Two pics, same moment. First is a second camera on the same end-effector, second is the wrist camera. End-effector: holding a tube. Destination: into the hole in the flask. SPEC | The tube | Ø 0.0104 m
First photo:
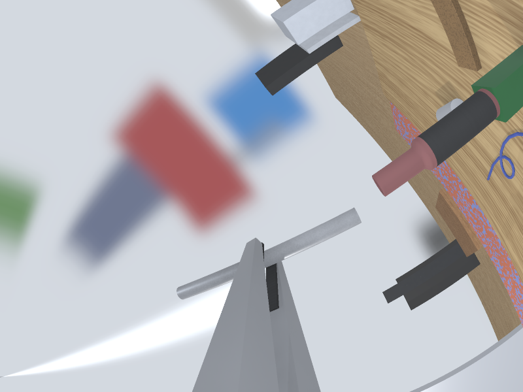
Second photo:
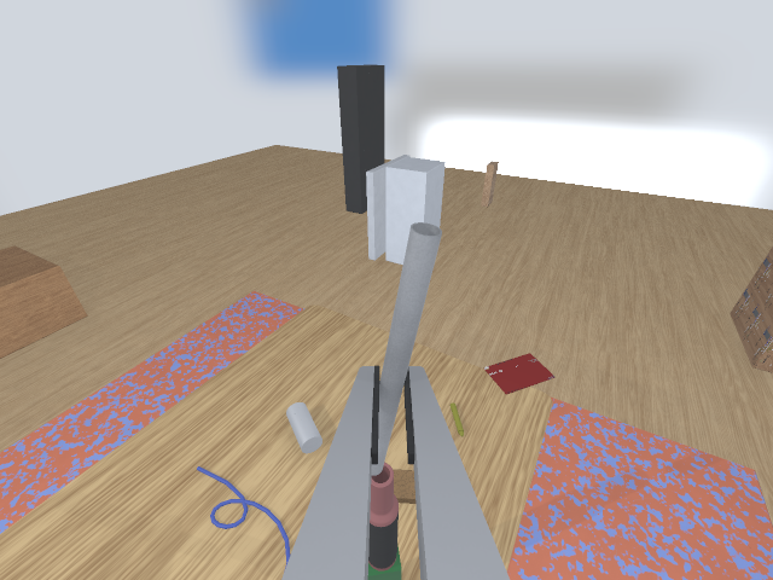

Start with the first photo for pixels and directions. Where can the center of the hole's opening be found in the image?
x=378, y=186

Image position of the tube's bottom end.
x=357, y=215

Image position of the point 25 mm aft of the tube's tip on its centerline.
x=321, y=233

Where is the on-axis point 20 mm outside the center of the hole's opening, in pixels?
x=351, y=204

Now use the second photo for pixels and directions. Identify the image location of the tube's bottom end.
x=373, y=466

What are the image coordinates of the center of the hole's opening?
x=380, y=473

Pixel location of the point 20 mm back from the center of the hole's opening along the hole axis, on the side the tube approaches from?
x=380, y=453

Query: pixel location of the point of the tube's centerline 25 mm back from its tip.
x=379, y=438

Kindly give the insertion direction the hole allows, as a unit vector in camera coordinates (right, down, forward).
[0.00, 0.84, 0.54]

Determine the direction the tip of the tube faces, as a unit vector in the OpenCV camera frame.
[-0.14, 0.82, 0.55]

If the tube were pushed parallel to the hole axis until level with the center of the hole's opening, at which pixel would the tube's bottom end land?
x=373, y=487

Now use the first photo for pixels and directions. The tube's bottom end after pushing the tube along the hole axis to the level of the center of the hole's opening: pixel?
x=385, y=196

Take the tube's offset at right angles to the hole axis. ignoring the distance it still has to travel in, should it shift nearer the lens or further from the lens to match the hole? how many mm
further from the lens, 4 mm

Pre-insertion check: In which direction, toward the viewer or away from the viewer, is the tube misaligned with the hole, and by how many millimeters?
Toward the viewer, 4 mm

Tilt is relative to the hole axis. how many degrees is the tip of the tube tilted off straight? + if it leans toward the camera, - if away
-6.2°

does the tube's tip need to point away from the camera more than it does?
no

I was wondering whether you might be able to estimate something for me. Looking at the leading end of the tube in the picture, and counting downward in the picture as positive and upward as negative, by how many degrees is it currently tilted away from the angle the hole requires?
+5.7°

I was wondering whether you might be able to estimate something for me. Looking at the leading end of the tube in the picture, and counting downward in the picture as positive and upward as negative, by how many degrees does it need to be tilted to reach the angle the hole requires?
-5.7°

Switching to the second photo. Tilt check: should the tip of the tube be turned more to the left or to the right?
right

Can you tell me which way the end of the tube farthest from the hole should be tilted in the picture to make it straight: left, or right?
Left

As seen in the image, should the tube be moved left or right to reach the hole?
Right

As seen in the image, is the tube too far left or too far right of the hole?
Too far left
